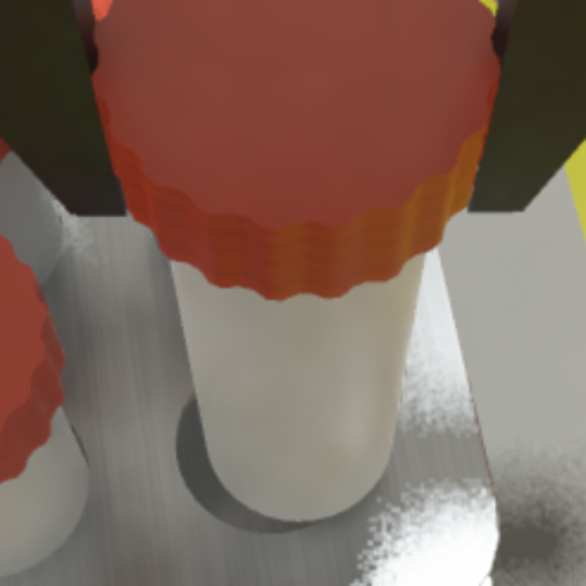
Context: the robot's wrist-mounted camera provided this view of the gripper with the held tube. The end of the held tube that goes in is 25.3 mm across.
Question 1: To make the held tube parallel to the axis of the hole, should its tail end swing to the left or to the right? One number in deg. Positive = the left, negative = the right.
0

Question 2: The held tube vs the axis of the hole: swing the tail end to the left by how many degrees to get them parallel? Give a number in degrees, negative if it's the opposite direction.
0

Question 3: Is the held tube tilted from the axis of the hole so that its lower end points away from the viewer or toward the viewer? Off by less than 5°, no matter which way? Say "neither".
neither
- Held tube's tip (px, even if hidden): [299, 434]
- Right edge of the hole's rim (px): [368, 437]
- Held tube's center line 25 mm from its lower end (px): [298, 358]
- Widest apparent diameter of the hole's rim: 193 px
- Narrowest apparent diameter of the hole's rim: 179 px
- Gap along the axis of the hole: 1.9 mm
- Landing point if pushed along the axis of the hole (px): [299, 438]
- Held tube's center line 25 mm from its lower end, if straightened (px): [298, 358]
